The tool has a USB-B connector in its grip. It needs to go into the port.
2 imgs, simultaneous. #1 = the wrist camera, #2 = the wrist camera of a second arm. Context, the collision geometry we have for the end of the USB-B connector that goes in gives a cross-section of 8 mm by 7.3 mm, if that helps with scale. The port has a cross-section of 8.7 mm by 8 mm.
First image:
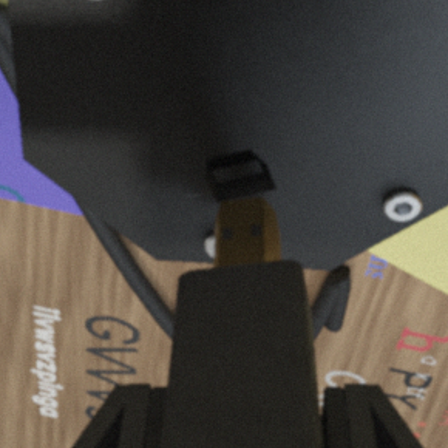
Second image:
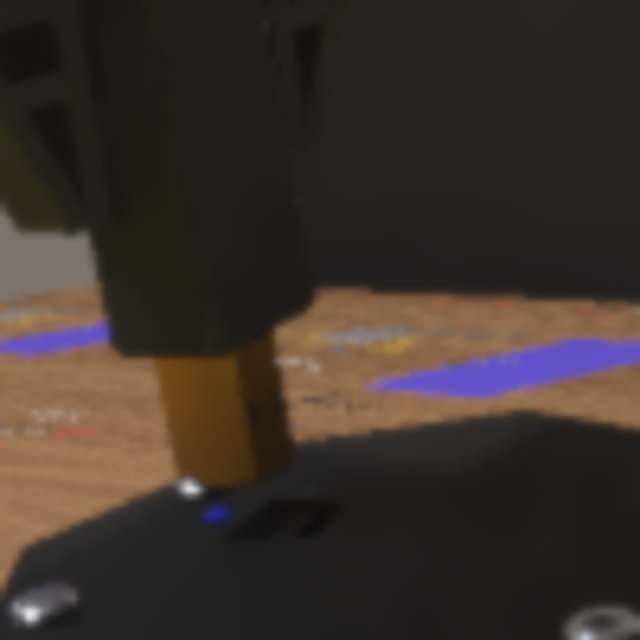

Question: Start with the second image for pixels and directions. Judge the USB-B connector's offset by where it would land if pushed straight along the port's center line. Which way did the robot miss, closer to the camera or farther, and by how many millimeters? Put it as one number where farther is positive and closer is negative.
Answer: +1.7 mm
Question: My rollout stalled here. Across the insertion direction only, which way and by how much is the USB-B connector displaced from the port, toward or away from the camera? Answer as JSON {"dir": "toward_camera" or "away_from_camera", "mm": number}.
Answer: {"dir": "away_from_camera", "mm": 1.7}
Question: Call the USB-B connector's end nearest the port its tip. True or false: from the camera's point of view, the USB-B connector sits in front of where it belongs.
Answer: False
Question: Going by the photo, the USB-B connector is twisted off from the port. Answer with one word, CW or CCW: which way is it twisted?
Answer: CW
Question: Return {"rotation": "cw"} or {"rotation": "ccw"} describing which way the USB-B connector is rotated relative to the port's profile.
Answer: {"rotation": "cw"}
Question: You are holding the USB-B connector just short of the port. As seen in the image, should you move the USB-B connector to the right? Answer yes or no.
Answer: Yes
